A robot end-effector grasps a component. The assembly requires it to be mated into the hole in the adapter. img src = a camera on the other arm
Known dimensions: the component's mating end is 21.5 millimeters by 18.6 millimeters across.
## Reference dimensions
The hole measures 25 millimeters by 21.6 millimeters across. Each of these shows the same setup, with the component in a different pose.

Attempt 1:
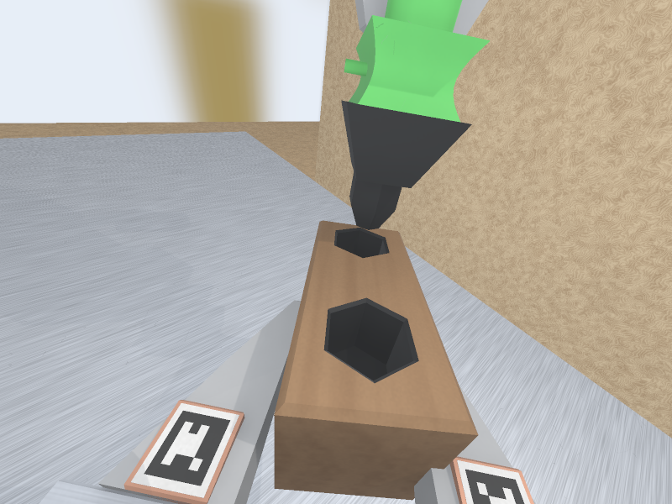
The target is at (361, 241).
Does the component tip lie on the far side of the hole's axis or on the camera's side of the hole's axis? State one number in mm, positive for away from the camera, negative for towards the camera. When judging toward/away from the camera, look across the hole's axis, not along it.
6
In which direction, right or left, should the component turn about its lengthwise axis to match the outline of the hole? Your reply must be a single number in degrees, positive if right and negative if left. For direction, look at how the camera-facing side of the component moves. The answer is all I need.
-3

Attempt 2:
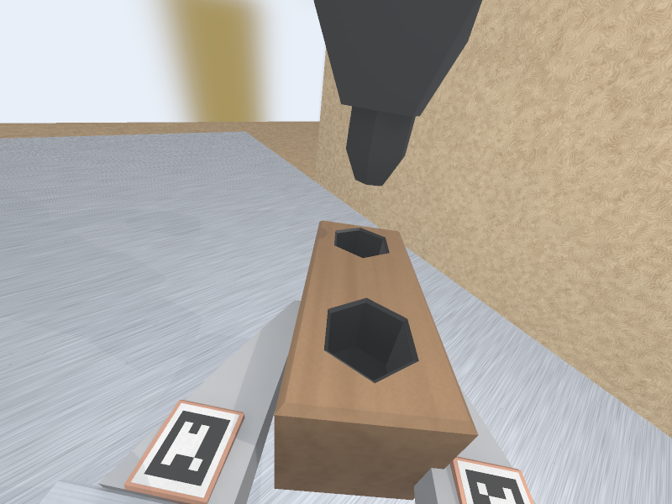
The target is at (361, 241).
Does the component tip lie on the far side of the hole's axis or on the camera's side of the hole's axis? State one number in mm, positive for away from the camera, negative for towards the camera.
-5
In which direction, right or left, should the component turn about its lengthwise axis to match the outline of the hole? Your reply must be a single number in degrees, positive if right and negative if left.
19

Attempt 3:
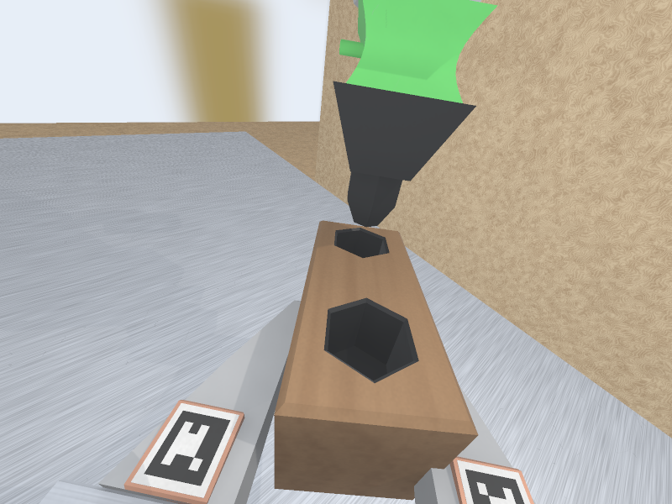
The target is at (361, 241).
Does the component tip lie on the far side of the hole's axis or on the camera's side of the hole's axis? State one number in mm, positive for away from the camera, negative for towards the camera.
0
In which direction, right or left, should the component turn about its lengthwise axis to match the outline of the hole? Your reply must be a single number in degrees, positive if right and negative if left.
2

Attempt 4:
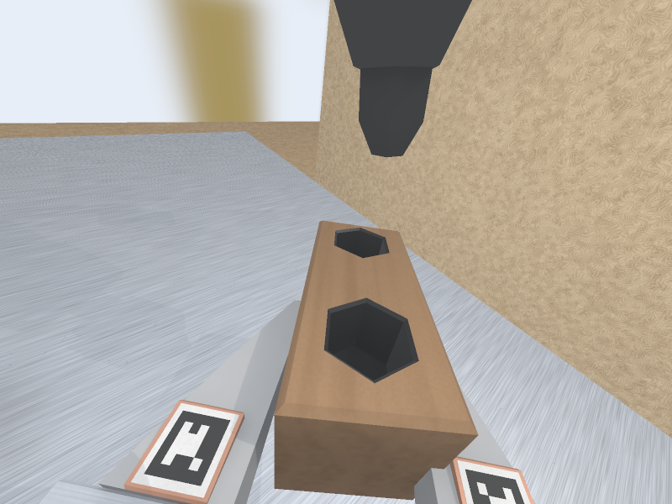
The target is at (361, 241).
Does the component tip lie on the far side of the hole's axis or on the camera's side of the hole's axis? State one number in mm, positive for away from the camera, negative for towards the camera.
-7
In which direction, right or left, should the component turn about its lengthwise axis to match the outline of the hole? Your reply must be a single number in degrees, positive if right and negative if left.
10

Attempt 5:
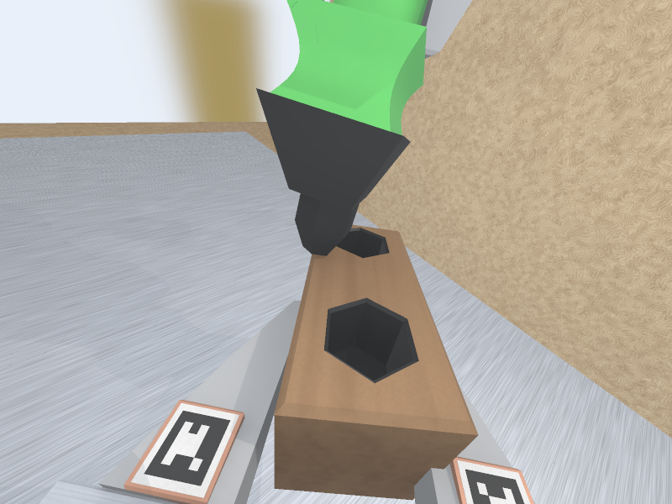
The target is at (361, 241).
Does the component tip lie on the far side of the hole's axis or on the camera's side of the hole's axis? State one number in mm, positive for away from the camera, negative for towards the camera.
-14
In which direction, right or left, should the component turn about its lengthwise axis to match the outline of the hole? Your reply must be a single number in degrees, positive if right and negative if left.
17

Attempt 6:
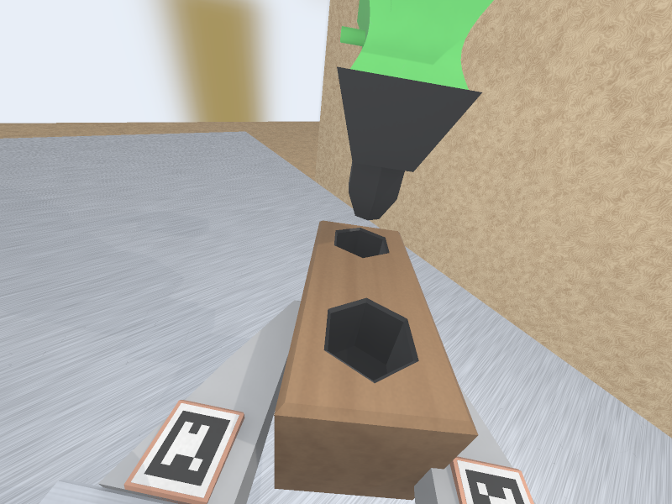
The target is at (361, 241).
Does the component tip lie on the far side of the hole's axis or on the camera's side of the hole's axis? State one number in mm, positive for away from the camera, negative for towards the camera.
1
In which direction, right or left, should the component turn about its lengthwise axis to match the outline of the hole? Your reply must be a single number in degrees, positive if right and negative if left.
0

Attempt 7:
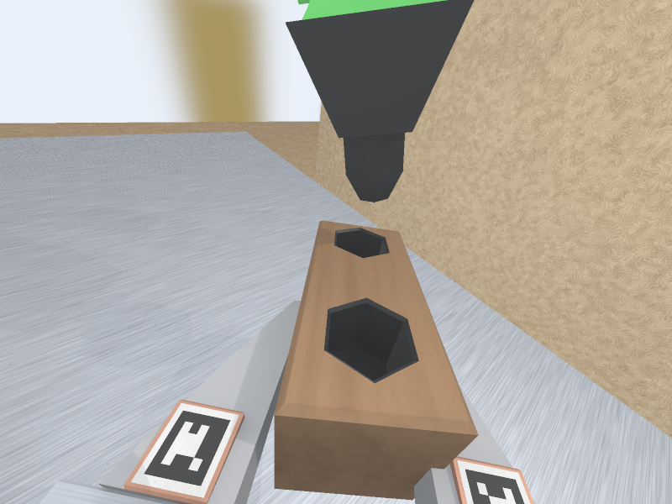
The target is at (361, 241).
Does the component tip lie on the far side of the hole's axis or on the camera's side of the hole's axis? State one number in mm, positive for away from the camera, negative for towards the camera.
-7
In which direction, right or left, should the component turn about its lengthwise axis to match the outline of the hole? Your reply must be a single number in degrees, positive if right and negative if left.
3

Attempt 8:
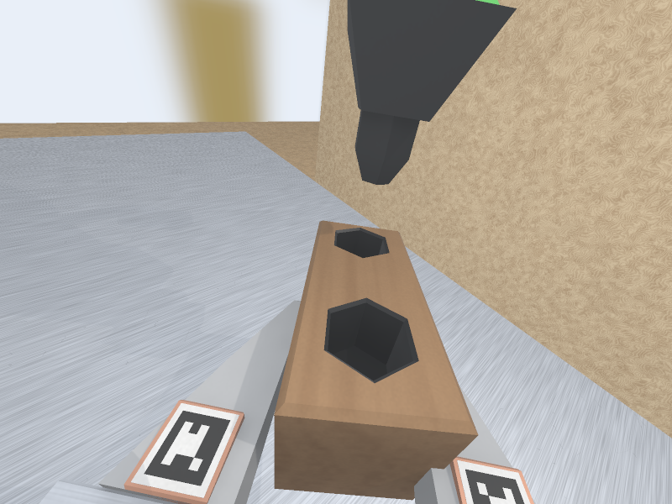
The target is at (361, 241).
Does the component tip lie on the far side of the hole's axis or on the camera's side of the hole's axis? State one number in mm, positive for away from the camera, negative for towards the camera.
0
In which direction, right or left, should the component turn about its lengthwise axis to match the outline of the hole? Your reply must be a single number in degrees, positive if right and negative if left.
0
